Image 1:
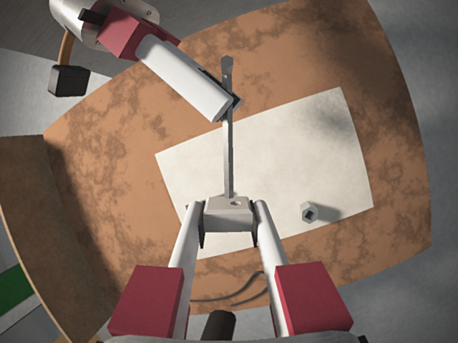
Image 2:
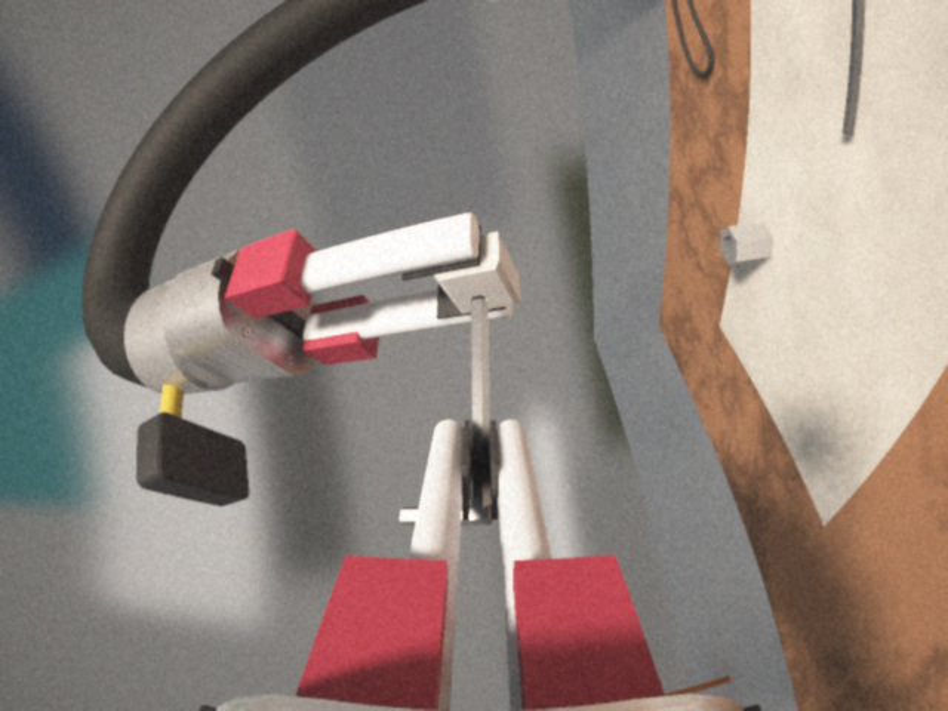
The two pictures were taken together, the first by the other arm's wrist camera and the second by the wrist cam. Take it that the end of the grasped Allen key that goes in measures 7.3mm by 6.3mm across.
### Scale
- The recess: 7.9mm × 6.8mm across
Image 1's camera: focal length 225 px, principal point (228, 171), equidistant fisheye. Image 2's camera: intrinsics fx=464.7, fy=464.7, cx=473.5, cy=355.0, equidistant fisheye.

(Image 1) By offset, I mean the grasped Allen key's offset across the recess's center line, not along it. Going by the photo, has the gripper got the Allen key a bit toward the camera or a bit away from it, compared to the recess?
A bit away from the camera, 1.4 mm.
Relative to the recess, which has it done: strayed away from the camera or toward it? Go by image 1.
away
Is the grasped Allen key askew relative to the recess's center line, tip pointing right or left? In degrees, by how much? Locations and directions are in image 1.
0°
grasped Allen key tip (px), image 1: (229, 197)
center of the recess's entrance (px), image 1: (235, 203)
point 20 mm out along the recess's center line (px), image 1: (235, 175)
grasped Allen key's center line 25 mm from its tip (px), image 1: (228, 161)
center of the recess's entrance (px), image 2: (479, 299)
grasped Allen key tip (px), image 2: (479, 302)
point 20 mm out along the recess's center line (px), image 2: (479, 342)
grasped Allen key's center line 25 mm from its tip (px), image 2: (479, 358)
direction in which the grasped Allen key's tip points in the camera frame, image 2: [0.00, -0.91, 0.42]
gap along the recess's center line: 4.1 mm
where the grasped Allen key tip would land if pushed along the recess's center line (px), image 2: (479, 294)
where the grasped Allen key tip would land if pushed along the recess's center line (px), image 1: (229, 202)
